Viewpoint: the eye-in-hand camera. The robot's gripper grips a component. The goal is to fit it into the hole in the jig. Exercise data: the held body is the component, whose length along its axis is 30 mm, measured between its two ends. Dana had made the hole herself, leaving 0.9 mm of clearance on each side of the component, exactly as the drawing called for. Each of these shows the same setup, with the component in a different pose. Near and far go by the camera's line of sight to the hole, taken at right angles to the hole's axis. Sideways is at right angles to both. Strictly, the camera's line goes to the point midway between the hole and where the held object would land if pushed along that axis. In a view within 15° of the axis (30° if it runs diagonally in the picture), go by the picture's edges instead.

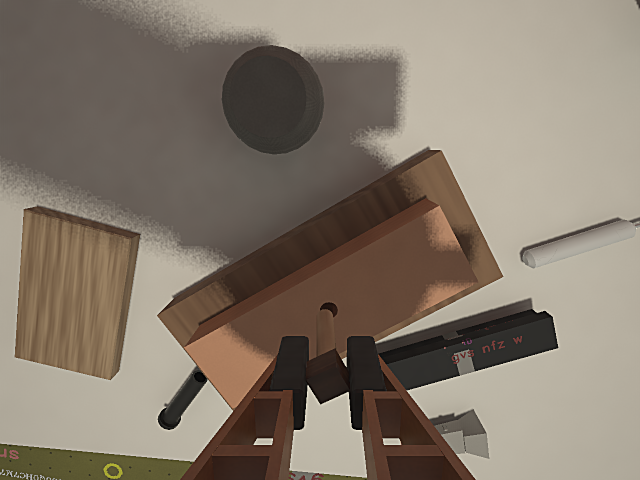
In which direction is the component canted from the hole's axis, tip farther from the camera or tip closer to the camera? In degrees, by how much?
0°

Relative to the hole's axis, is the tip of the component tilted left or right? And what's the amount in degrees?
Left, 2°

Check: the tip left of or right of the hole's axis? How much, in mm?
Left, 1.4 mm

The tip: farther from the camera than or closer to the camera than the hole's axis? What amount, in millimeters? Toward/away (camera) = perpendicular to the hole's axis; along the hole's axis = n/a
Closer, 10.5 mm

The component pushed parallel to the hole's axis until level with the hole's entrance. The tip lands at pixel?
(325, 284)

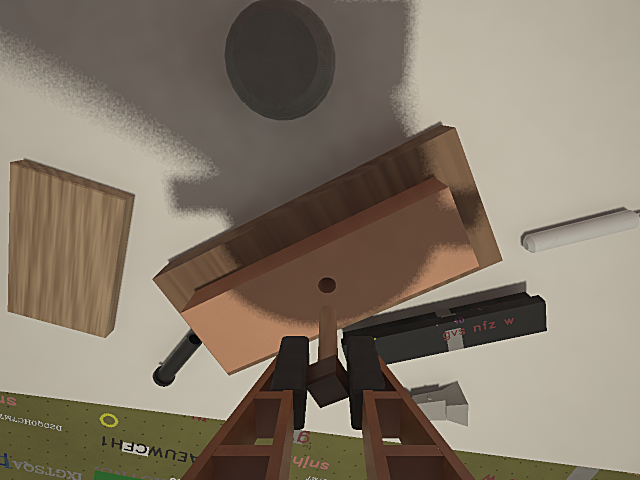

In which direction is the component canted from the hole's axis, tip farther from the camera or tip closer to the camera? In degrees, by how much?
0°

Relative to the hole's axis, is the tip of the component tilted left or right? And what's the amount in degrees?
0°

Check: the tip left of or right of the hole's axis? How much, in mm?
Right, 0.3 mm

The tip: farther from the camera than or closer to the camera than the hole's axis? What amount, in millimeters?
Closer, 5.6 mm

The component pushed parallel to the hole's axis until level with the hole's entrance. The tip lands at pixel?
(327, 272)

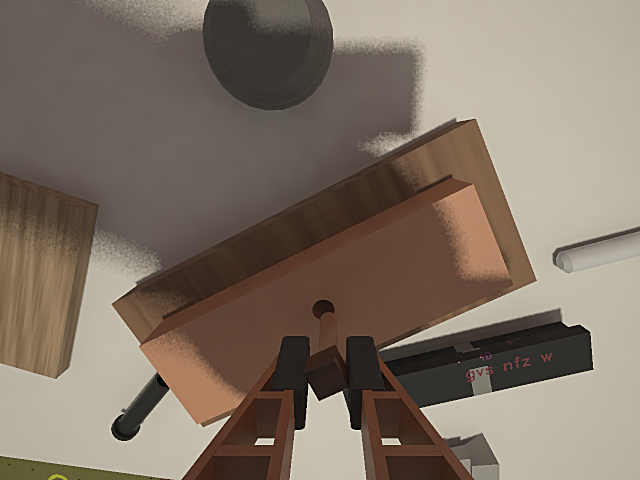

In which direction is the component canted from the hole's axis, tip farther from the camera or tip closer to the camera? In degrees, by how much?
Farther, 4°

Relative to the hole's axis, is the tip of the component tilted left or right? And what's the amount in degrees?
Right, 1°

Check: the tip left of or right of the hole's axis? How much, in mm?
Right, 1.6 mm

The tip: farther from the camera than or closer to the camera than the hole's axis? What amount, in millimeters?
Farther, 3.1 mm

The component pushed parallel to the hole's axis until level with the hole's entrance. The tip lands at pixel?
(328, 319)

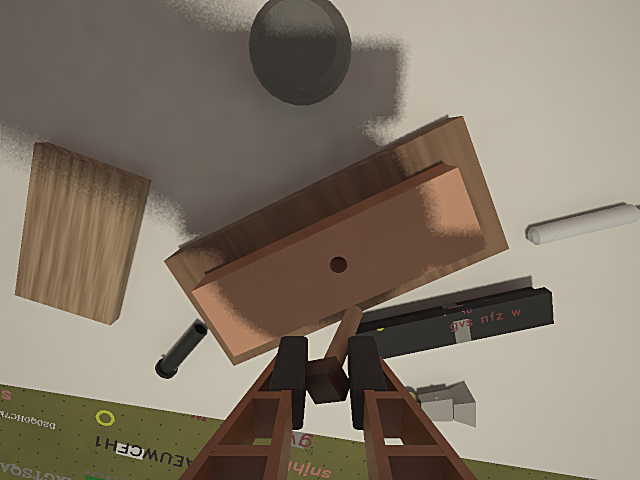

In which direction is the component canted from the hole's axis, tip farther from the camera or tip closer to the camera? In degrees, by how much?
Closer, 4°

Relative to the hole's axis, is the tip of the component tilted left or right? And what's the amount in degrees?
Right, 19°

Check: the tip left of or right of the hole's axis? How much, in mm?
Right, 3.5 mm

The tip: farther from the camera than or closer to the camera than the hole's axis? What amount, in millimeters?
Farther, 3.2 mm

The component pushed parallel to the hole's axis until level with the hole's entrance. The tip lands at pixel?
(348, 271)

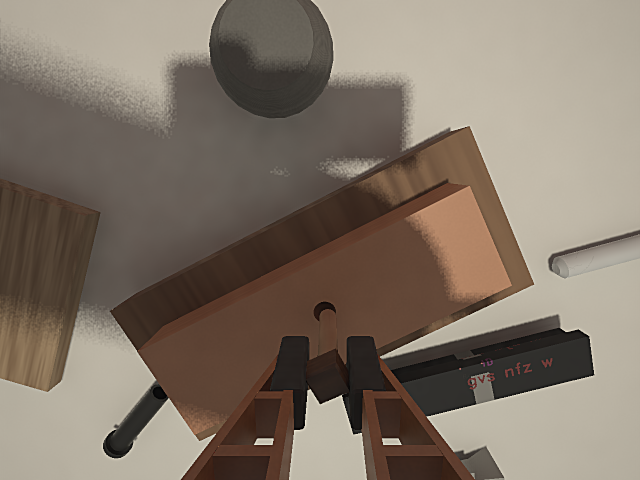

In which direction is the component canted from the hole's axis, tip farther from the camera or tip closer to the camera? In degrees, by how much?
Closer, 4°

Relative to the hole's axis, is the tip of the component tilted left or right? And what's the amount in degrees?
Right, 1°

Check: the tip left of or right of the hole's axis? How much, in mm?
Right, 0.9 mm

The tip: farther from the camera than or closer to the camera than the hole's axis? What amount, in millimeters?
Farther, 1.3 mm

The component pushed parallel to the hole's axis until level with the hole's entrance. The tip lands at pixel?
(327, 316)

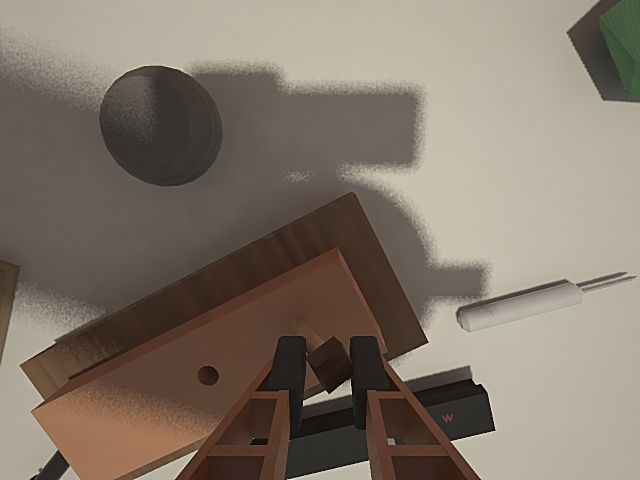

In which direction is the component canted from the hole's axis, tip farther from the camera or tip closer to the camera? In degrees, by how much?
Farther, 15°

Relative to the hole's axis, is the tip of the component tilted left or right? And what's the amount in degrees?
Left, 19°

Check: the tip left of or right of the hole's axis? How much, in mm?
Right, 18.8 mm

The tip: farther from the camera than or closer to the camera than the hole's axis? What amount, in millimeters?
Closer, 27.1 mm

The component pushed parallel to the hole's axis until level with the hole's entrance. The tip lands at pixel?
(296, 324)

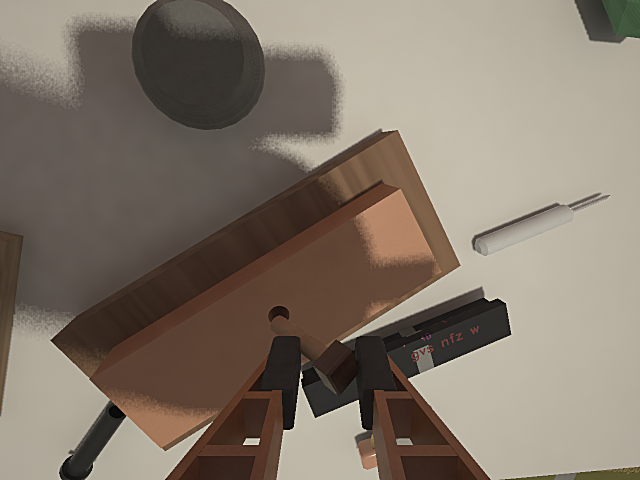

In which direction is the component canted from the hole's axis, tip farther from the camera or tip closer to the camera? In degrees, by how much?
0°

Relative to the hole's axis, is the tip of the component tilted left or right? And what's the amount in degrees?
Left, 28°

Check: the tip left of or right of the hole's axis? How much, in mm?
Left, 0.5 mm

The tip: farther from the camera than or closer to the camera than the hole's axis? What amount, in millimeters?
Closer, 2.2 mm

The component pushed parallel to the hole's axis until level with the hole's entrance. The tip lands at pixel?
(276, 309)

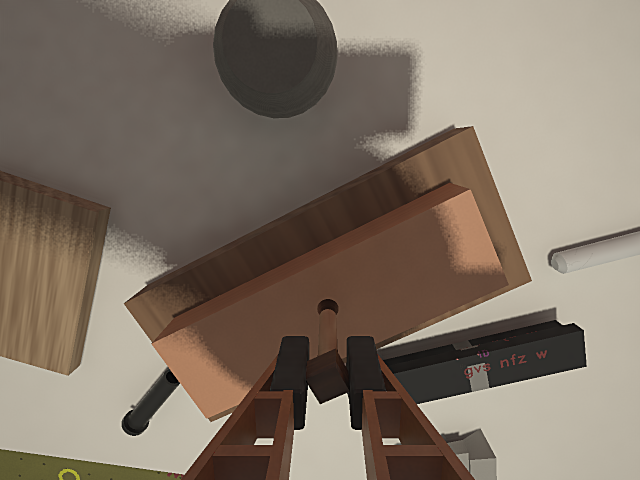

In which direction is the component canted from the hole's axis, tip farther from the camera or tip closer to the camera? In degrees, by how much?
0°

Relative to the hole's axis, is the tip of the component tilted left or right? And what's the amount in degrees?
0°

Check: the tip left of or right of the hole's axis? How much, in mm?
0.0 mm

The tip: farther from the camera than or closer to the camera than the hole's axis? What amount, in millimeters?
0.0 mm

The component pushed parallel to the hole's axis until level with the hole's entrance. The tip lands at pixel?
(327, 308)
